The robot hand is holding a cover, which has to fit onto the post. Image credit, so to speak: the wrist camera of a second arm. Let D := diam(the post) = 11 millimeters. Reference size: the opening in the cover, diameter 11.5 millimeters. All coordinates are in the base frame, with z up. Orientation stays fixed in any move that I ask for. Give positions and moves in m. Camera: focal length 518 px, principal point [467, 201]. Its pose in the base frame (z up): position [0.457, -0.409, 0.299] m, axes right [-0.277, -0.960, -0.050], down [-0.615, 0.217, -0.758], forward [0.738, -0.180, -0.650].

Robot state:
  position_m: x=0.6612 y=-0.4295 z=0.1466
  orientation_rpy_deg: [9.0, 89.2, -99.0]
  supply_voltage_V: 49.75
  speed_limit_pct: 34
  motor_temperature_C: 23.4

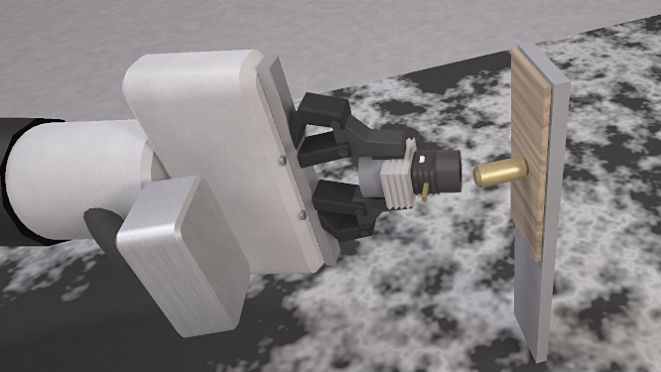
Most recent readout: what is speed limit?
34%

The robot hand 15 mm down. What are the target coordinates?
x=0.6612 y=-0.4295 z=0.1316
